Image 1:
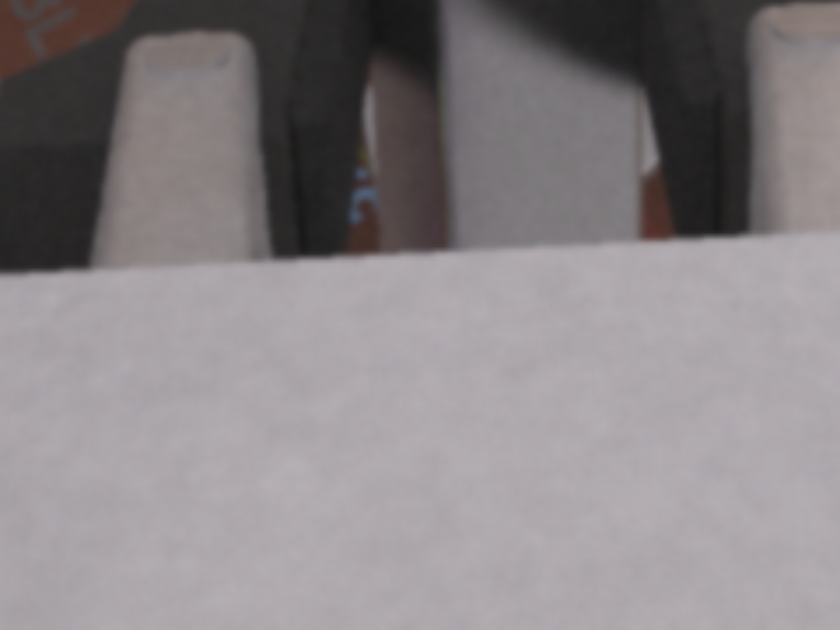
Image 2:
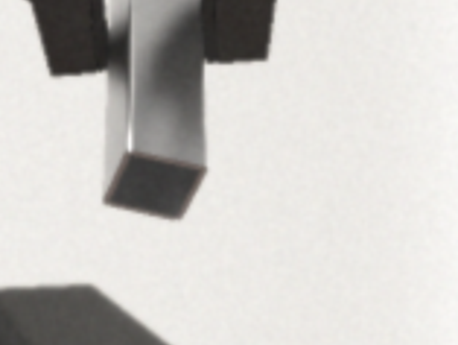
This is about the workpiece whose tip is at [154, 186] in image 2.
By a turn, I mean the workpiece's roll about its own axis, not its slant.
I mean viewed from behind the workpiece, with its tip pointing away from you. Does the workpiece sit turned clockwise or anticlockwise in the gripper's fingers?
anticlockwise

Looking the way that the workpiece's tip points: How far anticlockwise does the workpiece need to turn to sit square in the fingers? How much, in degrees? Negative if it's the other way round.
-21

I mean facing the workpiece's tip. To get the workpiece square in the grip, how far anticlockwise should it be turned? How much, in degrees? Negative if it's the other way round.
+21

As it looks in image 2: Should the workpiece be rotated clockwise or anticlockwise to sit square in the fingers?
anticlockwise
